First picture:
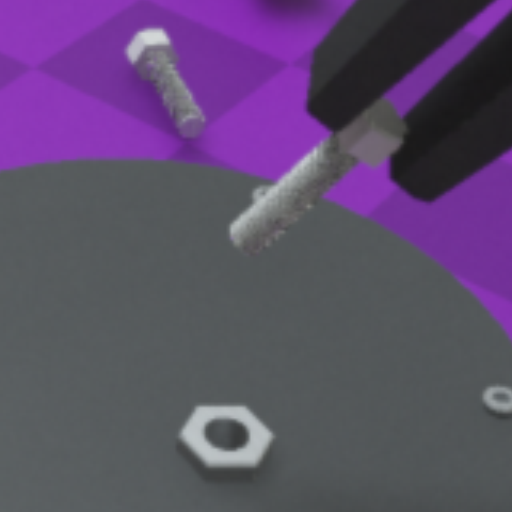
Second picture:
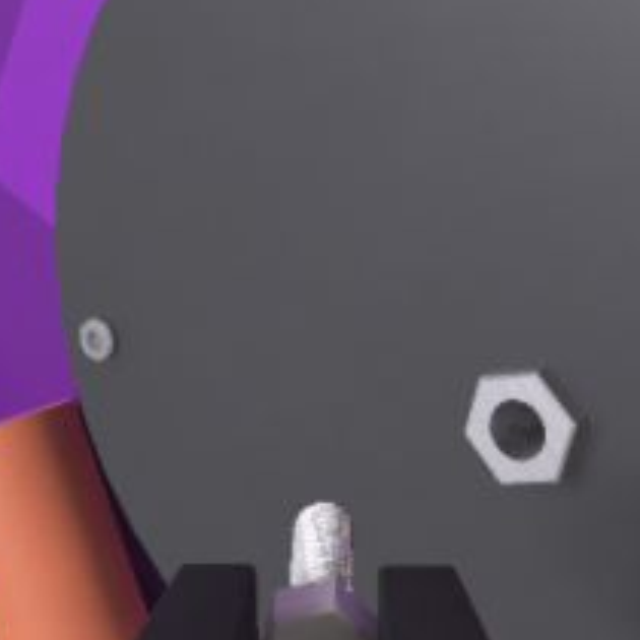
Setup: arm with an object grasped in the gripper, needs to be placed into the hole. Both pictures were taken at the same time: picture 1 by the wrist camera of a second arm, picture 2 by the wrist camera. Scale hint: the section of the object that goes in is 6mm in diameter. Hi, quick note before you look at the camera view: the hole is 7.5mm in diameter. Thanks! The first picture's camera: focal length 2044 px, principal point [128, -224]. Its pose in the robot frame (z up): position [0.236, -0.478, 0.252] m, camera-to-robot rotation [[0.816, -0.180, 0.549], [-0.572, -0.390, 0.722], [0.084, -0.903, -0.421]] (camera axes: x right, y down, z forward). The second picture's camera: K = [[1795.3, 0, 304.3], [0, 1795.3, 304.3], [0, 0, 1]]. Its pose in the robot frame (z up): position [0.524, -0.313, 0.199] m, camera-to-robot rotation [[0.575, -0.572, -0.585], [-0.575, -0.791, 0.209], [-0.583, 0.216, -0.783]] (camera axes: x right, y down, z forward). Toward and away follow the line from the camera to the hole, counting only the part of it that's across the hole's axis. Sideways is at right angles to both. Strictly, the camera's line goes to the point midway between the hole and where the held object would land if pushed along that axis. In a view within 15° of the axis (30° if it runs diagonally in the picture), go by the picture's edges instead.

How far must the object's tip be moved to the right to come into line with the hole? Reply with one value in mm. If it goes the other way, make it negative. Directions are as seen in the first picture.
1.3

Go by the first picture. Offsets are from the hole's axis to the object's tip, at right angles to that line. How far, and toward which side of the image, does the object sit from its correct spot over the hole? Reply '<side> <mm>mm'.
left 1.3mm

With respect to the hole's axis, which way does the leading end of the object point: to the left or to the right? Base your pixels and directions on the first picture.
left
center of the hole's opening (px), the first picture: [226, 433]
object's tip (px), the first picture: [244, 240]
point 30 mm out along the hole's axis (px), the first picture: [247, 282]
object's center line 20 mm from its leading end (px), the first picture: [332, 160]
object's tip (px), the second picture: [323, 529]
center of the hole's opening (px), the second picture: [517, 430]
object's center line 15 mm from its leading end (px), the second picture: [321, 586]
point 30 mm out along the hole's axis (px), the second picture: [375, 508]
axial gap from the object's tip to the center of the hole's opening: 37.6 mm
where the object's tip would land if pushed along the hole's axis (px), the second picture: [507, 428]
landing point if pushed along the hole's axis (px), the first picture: [218, 432]
